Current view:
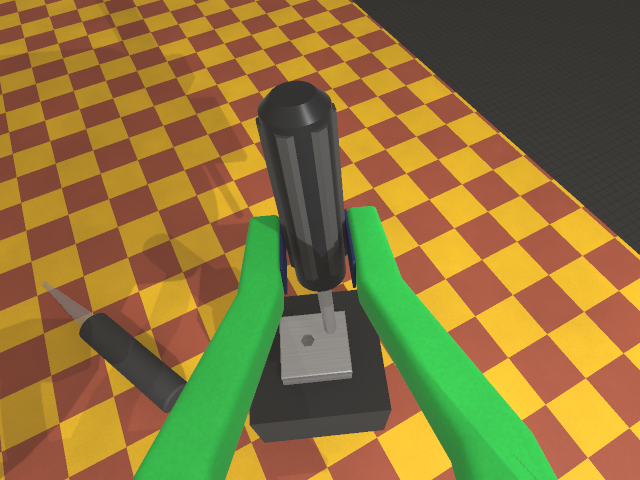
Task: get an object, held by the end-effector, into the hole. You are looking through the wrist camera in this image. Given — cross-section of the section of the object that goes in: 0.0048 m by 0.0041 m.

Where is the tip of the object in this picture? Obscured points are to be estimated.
[330, 329]

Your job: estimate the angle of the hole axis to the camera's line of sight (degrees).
22

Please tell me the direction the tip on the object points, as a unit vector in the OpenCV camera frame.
[0.08, 0.65, 0.76]

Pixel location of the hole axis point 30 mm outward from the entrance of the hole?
[301, 307]

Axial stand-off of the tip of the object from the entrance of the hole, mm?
8.3 mm

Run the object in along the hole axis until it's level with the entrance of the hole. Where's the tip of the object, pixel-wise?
[330, 337]

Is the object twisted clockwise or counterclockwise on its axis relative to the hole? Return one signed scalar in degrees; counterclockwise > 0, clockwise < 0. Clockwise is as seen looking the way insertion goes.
0

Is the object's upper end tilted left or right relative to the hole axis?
left

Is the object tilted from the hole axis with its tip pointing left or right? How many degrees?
2 deg right

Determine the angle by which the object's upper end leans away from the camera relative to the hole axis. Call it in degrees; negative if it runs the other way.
+7

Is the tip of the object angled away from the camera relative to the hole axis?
no
